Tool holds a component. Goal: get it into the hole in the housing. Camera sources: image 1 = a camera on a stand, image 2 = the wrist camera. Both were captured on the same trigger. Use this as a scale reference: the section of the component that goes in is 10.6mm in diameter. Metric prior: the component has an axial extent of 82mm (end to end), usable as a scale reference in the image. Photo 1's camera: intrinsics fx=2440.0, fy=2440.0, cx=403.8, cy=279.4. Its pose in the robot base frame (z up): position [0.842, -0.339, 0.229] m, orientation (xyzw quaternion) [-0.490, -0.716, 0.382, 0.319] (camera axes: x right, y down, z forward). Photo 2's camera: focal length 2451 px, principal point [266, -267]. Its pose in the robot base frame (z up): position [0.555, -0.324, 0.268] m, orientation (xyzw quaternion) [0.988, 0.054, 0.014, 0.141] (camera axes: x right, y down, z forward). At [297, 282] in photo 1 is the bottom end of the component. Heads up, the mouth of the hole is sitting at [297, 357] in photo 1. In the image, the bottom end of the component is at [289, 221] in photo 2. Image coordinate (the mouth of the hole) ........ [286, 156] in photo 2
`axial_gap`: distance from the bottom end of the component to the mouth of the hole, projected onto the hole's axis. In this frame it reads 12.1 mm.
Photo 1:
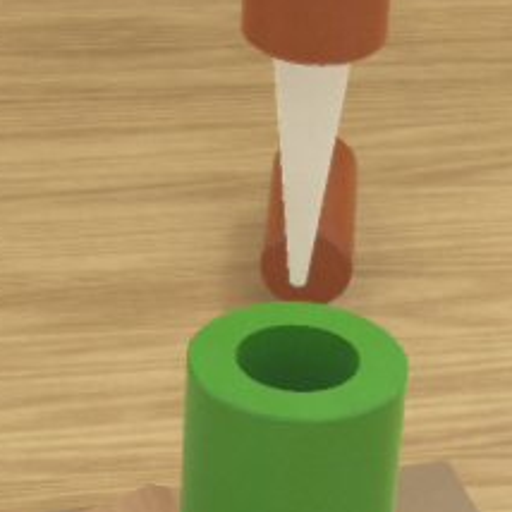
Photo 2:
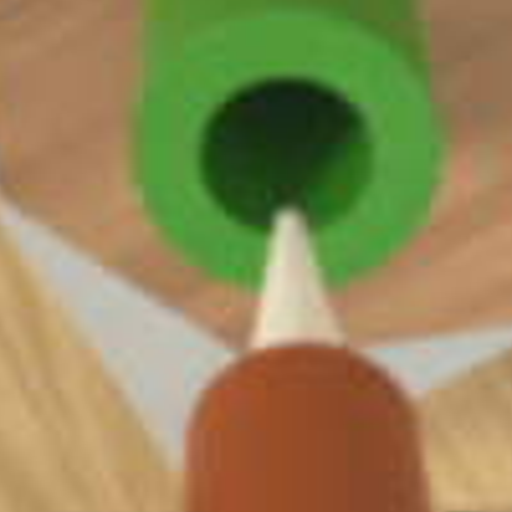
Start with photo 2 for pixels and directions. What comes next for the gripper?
It's lined up and straight, so slide it straight in.
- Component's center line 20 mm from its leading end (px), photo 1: [306, 151]
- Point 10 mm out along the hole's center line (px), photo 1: [302, 295]
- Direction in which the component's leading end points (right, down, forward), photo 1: [-0.08, 0.86, 0.51]
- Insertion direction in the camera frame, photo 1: [-0.08, 0.86, 0.50]
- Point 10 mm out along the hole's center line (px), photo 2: [288, 203]
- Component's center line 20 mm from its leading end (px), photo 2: [296, 331]
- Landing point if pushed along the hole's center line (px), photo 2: [287, 163]
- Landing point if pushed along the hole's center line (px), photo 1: [292, 356]
